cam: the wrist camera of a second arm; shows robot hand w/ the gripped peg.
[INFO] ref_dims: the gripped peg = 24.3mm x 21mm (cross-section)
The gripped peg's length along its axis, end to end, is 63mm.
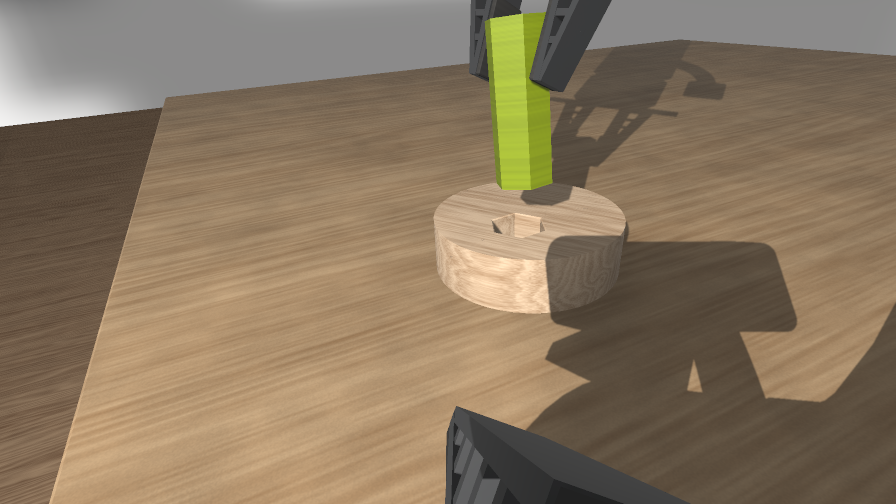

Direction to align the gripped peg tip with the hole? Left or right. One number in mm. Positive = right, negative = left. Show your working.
Tip at [523, 182], hole at [518, 224]
Gap along the axis ≈ 27.8 mm
Pushed straight in, it lands at [521, 241]
Its miss has a component of 4.0 px right
Scale that way ≈ 2.17 px/mm
Offset = 4.0 / 2.17 = 1.8 mm
Answer: -1.8

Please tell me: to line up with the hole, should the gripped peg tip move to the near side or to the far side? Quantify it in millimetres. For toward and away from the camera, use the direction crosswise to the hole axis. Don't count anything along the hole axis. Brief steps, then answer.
Tip at [523, 182], hole at [518, 224]
Gap along the axis ≈ 27.8 mm
Pushed straight in, it lands at [521, 241]
Its miss has a component of 16.6 px to the near side
Scale that way ≈ 0.96 px/mm
Offset = 16.6 / 0.96 = 17.3 mm
Answer: 17.3 mm to the far side

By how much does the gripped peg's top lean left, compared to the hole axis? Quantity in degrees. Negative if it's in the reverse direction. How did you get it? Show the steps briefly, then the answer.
Tip at [523, 182]
50 mm back along its center line: [517, 55]
If it were straight, that would be at [527, 55]
The difference has a component of 10.8 px left
At about 2.68 px/mm, that's 10.8 / 2.68 = 4.0 mm
Its top leans asin(4.0 / 50) = 5° that way, so its tip points right
Answer: 5

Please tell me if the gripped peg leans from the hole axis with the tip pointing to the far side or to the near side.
Near side

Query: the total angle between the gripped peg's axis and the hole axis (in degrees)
8
